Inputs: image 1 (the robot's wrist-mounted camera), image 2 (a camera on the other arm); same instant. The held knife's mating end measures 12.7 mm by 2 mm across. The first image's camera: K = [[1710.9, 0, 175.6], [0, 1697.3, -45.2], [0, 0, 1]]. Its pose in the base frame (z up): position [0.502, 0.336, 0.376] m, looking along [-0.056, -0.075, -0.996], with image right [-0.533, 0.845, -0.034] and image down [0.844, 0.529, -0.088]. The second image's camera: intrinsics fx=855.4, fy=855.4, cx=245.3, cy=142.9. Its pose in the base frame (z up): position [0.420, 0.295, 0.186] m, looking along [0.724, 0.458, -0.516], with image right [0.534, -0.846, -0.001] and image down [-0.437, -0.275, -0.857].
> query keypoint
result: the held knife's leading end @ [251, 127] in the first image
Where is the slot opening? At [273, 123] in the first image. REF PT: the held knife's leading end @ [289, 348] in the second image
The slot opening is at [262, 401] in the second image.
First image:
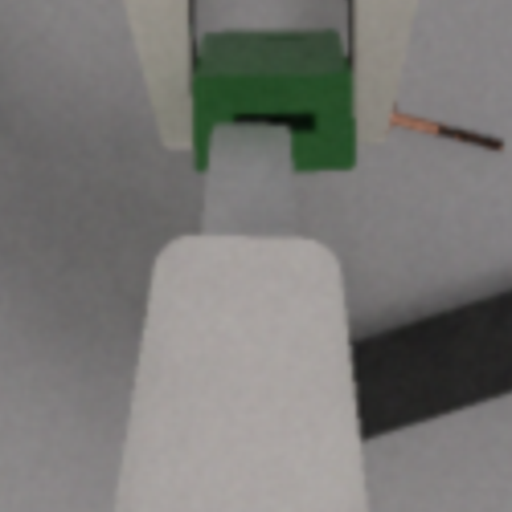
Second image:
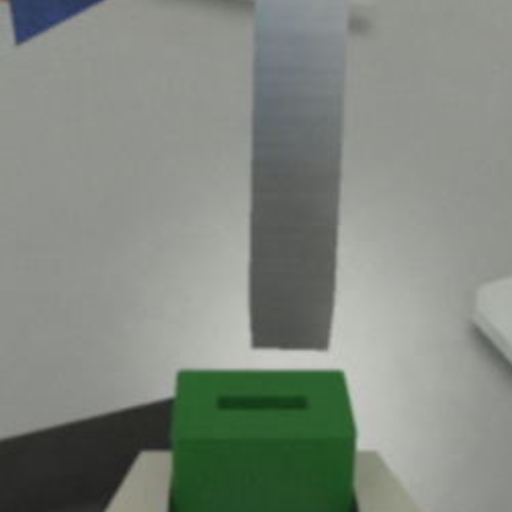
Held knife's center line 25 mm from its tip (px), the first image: [249, 177]
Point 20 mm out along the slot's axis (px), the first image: [275, 148]
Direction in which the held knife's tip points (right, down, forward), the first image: [0.05, -0.21, 0.98]
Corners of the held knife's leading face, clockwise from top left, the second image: [251, 345], [328, 347], [328, 351], [251, 348]
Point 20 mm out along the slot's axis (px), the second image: [265, 289]
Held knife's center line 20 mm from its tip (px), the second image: [294, 222]
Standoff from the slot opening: 11 mm
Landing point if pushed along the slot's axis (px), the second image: [287, 408]
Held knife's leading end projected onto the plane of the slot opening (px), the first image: [251, 114]
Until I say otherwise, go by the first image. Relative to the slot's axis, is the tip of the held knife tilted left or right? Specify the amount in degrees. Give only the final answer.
0°
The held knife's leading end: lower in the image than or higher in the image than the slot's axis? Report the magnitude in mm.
2 mm higher
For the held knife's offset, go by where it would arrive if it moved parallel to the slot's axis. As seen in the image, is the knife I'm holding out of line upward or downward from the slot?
upward
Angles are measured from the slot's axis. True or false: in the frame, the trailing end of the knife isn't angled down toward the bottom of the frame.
False
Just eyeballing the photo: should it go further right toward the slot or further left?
It should go further right.
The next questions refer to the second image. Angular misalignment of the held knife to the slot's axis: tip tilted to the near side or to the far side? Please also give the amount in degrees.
6° to the near side
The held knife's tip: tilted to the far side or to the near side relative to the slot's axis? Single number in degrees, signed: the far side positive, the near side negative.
-6
